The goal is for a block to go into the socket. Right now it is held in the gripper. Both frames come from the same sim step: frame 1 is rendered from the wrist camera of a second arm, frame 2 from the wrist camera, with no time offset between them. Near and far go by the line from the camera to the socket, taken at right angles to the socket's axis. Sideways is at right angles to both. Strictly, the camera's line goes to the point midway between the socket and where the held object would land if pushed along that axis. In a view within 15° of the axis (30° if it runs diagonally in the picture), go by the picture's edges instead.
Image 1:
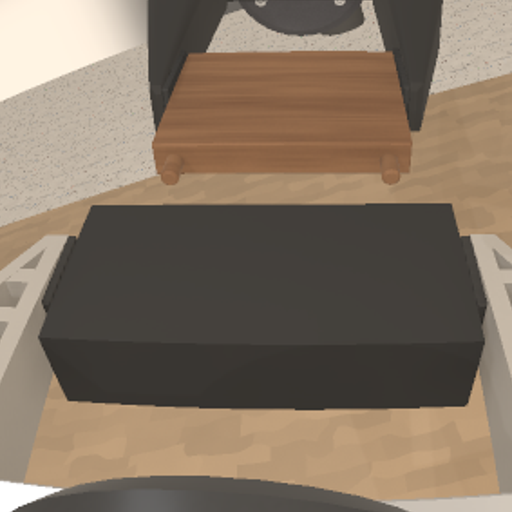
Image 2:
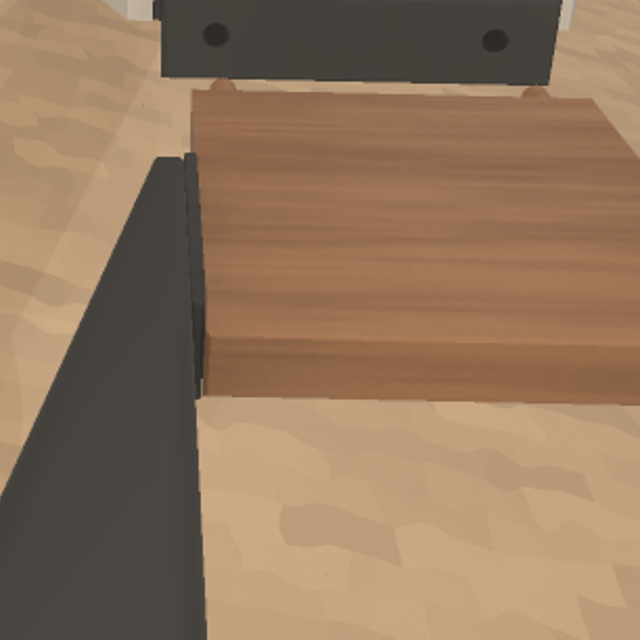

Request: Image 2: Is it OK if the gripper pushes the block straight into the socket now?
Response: Yes. It's lined up and straight, so slide it straight in.
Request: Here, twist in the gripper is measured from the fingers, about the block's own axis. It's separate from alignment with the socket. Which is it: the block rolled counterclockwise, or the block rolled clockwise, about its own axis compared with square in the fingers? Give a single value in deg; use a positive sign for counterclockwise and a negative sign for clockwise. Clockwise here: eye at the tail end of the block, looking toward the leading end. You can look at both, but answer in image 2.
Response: 0.0
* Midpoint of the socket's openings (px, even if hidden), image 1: [274, 234]
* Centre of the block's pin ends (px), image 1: [278, 178]
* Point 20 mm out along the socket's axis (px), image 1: [279, 174]
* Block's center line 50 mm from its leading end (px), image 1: [289, 74]
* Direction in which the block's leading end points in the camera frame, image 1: [0.00, 0.62, -0.78]
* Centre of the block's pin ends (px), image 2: [377, 91]
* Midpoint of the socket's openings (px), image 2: [355, 38]
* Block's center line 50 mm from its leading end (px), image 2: [472, 322]
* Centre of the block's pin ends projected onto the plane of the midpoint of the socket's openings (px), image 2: [355, 38]
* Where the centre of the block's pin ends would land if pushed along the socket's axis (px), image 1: [274, 234]
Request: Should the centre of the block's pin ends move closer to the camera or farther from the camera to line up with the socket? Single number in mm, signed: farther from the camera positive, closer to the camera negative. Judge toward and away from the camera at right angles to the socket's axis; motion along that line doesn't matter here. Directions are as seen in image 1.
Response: +0.1
